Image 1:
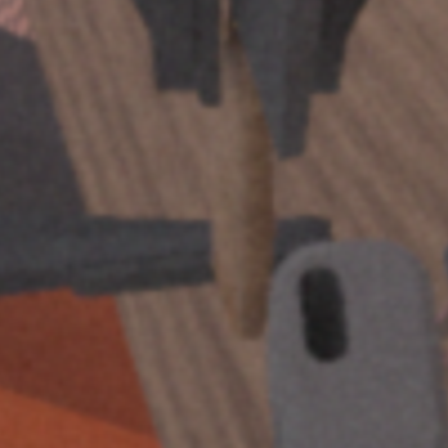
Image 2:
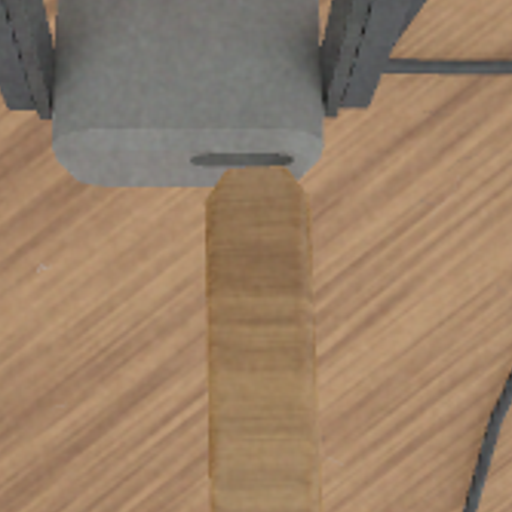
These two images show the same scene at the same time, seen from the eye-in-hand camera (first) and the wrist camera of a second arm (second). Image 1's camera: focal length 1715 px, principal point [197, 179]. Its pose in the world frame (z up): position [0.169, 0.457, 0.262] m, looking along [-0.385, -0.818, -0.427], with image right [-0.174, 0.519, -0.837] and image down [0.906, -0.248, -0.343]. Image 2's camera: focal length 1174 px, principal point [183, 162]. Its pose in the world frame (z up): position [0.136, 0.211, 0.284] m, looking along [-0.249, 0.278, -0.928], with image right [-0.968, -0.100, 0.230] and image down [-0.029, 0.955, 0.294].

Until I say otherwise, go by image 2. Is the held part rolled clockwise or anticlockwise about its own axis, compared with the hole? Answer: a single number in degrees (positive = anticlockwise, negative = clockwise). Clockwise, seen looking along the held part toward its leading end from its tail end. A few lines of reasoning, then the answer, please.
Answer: Across its leading end, its midline runs from [225, 172] to [287, 168]
Matched to the hole, that would run from [224, 170] to [287, 170]
So it's rolled about 11° anticlockwise
Answer: +11
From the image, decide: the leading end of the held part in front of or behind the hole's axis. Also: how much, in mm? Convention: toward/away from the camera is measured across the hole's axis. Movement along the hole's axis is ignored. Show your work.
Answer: Image 2: leading end at [256, 170], hole at [242, 160]
Image 1: leading end at [240, 303], hole at [323, 313]
Let g be the gap along the axis, d the offset away from image 2's camera, and s the offset to the right in image 2
s ≈ 1.9 mm
In image 2 it looks 1.3 mm out along the axis: 0.96 g + 0.28 d = 1.3
In image 1 it looks -12.1 mm across the axis (right is positive): 0.95 d - 0.31 s = -12.1
Solving: g = 4.9 mm, d = -12.1 mm
Answer: 12.1 mm in front
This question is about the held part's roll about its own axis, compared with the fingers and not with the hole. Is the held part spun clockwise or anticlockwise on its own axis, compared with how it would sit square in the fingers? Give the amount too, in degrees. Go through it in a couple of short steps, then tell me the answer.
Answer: Across its leading end, its midline runs from [225, 172] to [287, 168]
Square in the fingers, that would run from [225, 170] to [286, 170]
So it's rolled about 16° anticlockwise
Answer: 16° anticlockwise
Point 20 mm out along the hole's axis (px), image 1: [330, 272]
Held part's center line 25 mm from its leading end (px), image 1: [241, 245]
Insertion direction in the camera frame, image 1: [0.02, 0.36, 0.93]
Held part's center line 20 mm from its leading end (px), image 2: [260, 323]
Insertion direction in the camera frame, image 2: [0.00, -0.96, 0.28]
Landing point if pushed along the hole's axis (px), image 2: [255, 134]
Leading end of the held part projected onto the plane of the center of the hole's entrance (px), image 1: [240, 312]
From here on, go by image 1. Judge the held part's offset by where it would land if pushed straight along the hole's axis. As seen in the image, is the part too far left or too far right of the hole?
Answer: Too far left
